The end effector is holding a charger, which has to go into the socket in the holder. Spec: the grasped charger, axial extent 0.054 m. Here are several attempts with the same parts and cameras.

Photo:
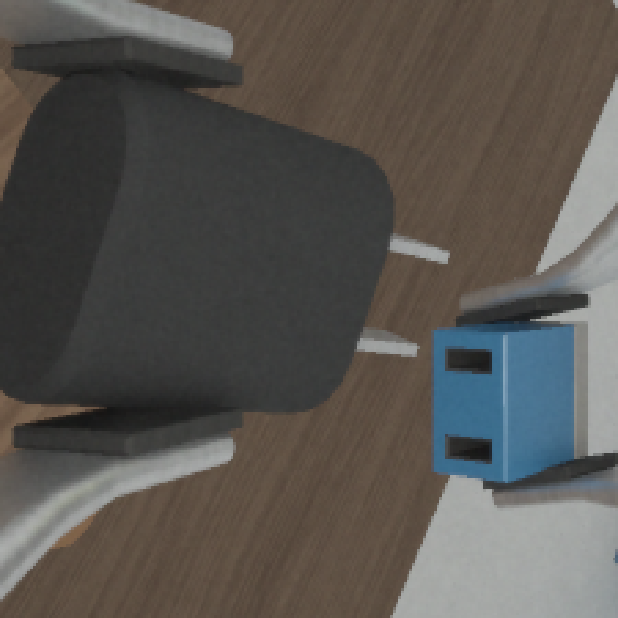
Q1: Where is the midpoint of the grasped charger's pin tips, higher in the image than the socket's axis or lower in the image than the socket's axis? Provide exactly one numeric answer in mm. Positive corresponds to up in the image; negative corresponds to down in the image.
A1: +15
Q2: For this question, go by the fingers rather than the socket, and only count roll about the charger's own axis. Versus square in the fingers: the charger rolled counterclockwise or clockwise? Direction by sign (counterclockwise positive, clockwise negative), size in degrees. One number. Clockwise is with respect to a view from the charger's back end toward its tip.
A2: -16
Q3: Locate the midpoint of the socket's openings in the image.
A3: (467, 404)

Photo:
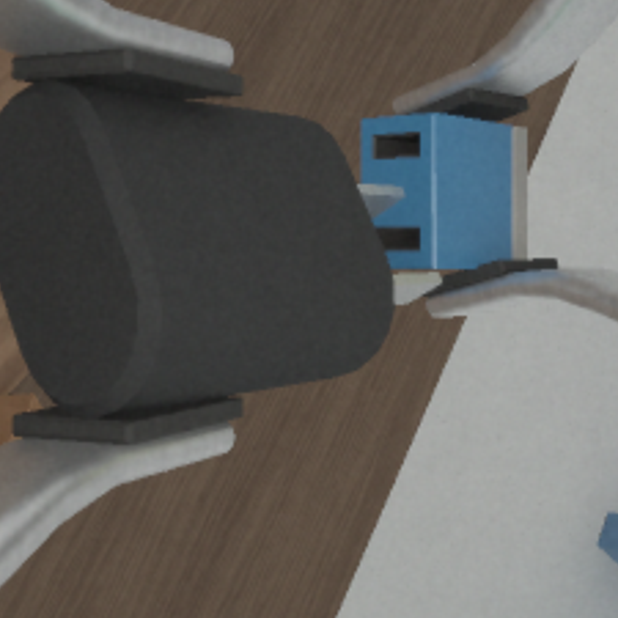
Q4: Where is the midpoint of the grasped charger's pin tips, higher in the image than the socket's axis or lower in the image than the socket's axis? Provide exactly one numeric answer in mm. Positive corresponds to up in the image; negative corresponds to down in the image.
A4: -7
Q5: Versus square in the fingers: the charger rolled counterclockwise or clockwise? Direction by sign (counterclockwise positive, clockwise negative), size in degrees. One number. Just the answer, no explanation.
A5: +27
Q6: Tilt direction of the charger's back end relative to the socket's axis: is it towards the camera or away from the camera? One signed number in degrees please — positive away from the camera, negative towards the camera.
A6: -2
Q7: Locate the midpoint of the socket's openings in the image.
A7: (395, 192)

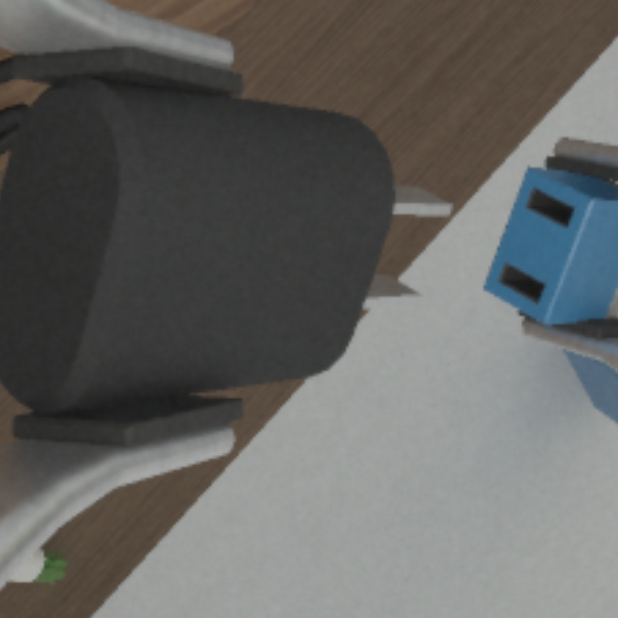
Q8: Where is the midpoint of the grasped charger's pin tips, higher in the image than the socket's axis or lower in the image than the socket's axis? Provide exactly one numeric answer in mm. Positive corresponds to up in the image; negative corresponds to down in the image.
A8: 0
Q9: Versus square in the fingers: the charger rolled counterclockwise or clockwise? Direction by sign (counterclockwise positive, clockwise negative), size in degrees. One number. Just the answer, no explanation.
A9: -24
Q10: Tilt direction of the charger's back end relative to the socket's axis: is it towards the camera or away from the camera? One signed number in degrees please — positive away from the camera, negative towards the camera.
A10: 0
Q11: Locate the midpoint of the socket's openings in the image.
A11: (535, 245)

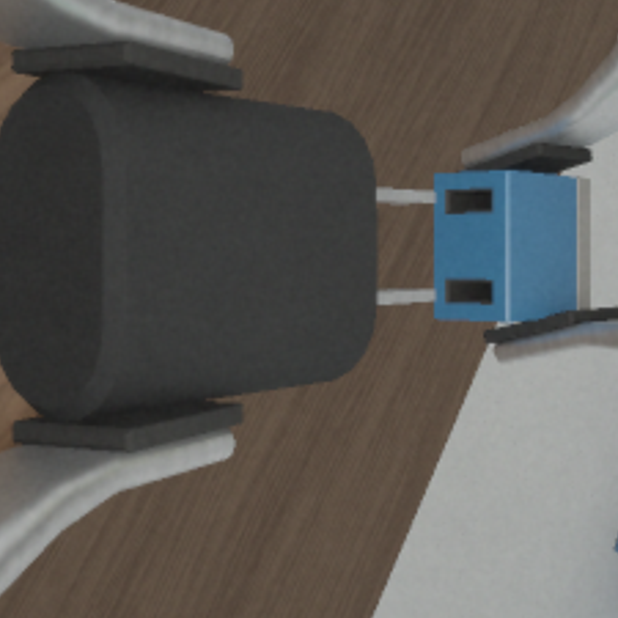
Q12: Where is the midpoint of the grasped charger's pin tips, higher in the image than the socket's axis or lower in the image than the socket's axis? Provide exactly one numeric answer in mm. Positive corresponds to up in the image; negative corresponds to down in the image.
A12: 0
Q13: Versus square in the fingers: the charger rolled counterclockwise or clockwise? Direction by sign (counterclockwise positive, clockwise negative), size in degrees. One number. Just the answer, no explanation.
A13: 0
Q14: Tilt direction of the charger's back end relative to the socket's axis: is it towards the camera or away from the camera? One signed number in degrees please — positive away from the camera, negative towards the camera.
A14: 0
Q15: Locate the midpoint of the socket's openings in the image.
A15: (468, 246)

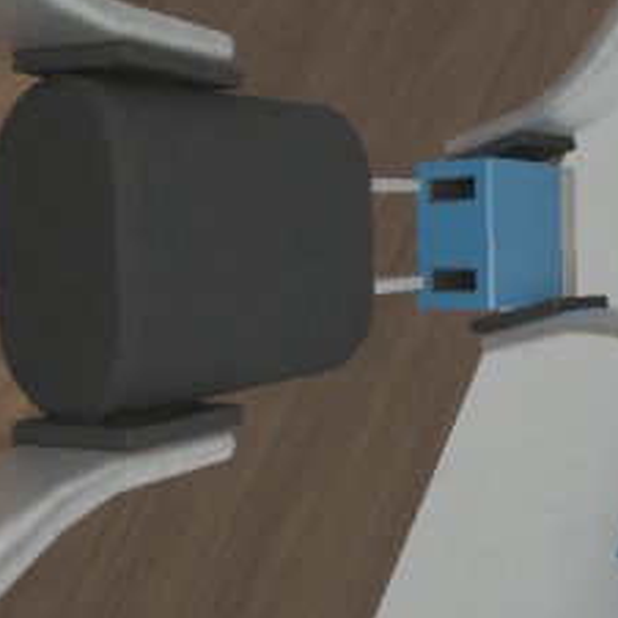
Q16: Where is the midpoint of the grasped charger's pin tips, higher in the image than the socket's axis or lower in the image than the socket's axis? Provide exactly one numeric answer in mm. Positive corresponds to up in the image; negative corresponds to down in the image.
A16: 0
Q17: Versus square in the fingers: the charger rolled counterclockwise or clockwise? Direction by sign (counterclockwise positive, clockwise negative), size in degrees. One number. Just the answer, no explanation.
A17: 0
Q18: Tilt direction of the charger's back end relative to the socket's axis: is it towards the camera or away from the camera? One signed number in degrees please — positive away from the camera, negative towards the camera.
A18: -4
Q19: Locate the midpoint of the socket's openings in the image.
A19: (452, 234)

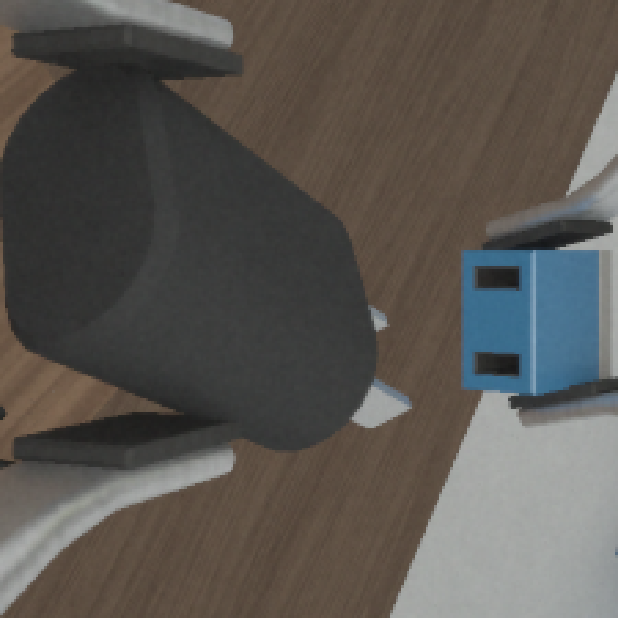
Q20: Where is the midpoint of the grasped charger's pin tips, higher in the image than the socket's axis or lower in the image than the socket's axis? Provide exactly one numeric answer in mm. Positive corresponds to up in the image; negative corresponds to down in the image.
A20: -5
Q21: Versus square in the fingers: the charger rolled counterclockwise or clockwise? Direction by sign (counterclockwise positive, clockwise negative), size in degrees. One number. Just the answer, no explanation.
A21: +30
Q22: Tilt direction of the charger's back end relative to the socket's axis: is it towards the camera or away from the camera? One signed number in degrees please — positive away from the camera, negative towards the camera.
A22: -10
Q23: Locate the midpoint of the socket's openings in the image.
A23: (496, 321)

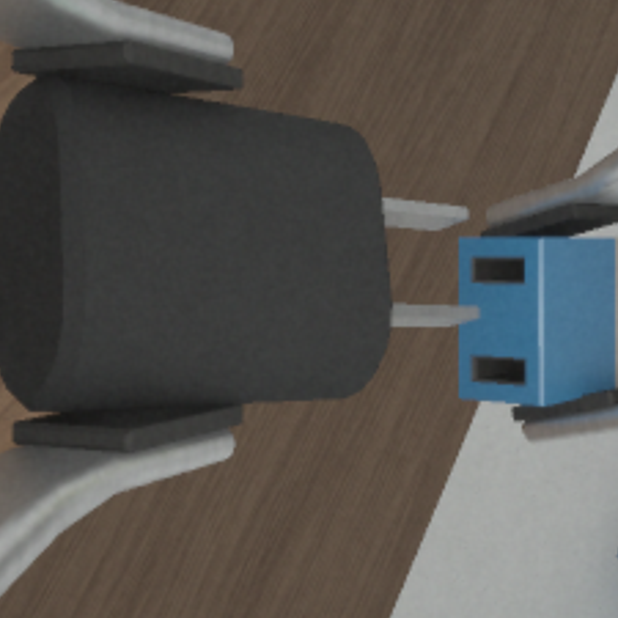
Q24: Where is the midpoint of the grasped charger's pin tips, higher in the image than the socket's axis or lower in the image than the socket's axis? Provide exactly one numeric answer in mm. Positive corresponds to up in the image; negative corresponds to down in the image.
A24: +7
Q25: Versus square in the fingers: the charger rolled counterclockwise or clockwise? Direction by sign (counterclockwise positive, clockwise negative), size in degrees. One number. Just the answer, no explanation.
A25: +13
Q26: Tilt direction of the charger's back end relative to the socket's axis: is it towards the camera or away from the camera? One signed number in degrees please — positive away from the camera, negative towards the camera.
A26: +12
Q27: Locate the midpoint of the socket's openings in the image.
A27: (497, 320)
